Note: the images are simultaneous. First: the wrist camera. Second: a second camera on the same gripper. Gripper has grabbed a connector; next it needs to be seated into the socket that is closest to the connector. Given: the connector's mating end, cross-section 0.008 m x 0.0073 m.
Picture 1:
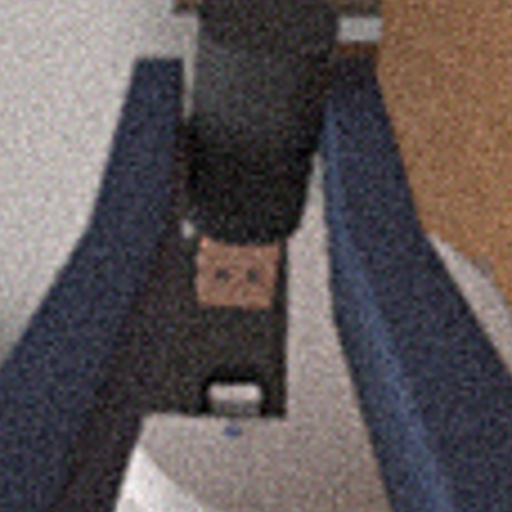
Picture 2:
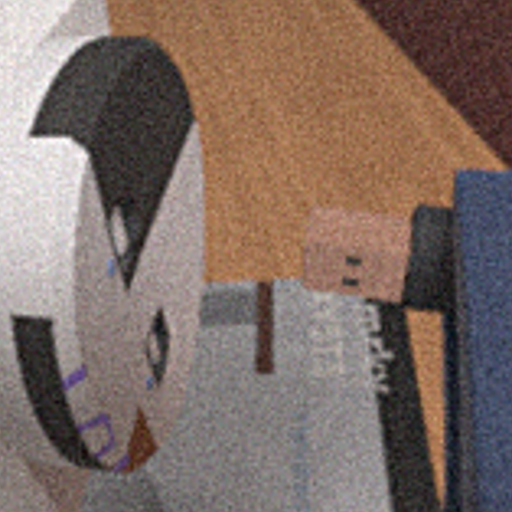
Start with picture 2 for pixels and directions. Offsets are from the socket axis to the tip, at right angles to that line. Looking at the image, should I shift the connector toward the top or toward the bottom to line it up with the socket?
Shift it toward the top of the image.
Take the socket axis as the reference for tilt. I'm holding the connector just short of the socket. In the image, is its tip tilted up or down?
Up
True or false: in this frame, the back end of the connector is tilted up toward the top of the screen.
False
